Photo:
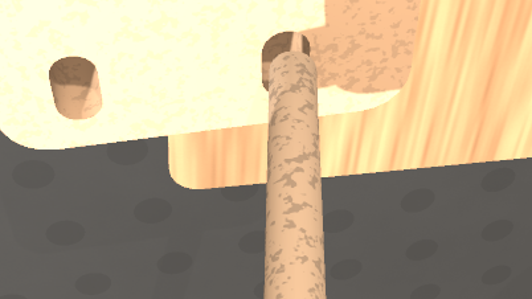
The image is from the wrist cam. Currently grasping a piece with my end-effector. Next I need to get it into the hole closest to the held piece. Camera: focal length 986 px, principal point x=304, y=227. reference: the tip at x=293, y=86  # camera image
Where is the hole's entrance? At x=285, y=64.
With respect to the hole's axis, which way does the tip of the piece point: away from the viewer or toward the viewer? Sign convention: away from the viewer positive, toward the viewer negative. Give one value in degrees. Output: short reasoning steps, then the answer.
Tip at x=293, y=86
50 mm back along its center line: x=294, y=271
If it were straight, that would be at x=355, y=295
The difference has a component of 32.8 px toward the viewer
At about 3.72 px/mm, that's 32.8 / 3.72 = 8.8 mm
Its rear end leans asin(8.8 / 50) = 10° that way, so its tip points away from the viewer
=> 10
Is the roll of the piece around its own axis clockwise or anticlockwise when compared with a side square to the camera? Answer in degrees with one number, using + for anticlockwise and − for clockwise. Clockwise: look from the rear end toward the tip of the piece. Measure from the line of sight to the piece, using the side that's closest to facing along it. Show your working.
Across its tip, its midline runs from x=269, y=86 to x=316, y=86
Square to the camera, that would run from x=269, y=86 to x=316, y=86
So it's rolled about 0°
=> 0
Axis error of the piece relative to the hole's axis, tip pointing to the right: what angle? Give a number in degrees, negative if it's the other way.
9
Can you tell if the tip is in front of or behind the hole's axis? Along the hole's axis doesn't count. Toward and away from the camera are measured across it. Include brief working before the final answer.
Tip at x=293, y=86, hole at x=285, y=64
Gap along the axis ≈ 7.4 mm
Pushed straight in, it lands at x=285, y=61
Its miss has a component of 3.1 px toward the viewer
Scale that way ≈ 3.86 px/mm
Offset = 3.1 / 3.86 = 0.8 mm
=> In front
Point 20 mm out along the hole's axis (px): x=306, y=135
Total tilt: 14°
